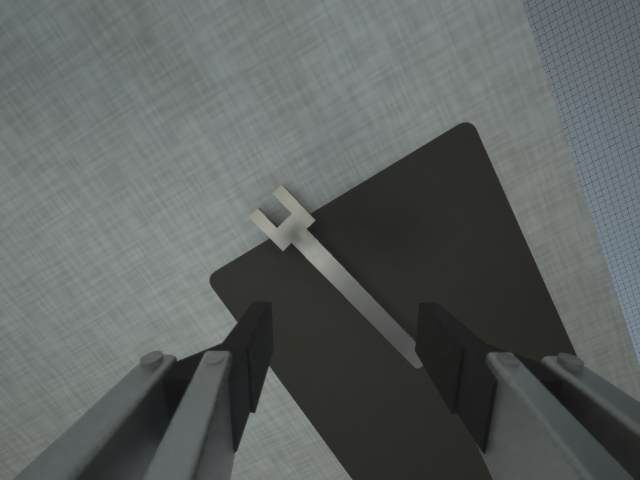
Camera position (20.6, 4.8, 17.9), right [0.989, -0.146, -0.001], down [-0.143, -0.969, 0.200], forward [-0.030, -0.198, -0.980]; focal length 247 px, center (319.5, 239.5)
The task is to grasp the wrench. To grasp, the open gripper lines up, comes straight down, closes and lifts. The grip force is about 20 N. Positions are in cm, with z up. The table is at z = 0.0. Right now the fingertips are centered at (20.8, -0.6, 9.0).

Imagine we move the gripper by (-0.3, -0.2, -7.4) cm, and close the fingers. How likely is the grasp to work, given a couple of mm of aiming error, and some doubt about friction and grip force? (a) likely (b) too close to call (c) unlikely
c

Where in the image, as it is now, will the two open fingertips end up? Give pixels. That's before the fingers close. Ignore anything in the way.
(289, 271) and (371, 271)

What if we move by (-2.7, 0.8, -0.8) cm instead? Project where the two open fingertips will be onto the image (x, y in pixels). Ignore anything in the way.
(209, 306) and (343, 307)

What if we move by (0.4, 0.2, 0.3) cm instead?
(280, 323) and (428, 324)

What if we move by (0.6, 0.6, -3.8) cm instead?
(294, 277) and (400, 277)

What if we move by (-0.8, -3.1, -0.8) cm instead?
(272, 382) and (398, 382)
